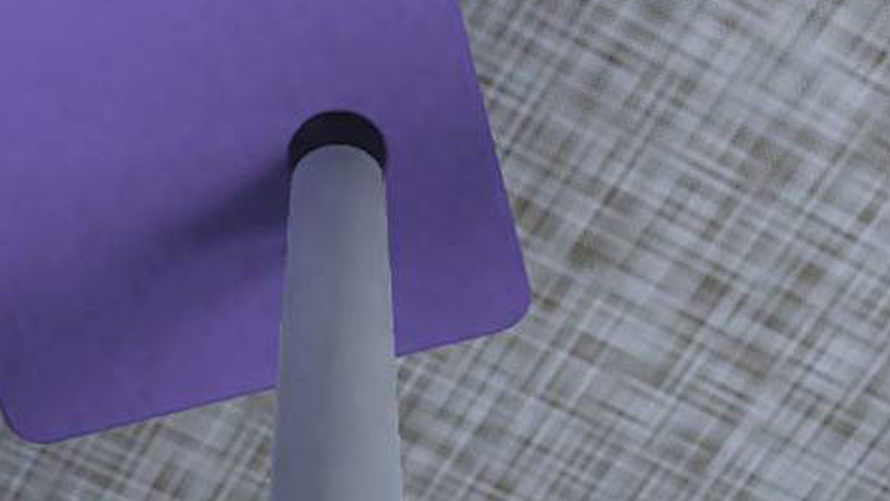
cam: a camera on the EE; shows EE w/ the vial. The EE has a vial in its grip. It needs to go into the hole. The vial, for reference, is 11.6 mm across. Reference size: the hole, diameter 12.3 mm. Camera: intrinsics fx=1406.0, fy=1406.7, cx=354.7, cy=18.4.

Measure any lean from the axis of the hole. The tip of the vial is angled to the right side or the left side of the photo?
It is angled to the right side.
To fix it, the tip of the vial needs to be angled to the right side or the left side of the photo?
It needs to be angled to the left side.
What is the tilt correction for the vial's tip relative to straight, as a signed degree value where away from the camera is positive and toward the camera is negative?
+4°
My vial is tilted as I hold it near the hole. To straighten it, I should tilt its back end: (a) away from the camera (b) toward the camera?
b
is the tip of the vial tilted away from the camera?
no
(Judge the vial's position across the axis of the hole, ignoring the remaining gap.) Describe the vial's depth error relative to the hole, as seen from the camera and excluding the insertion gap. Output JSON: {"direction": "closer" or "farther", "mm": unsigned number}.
{"direction": "farther", "mm": 2}
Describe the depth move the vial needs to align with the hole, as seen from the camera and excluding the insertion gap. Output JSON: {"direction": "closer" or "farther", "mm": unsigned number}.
{"direction": "closer", "mm": 2}
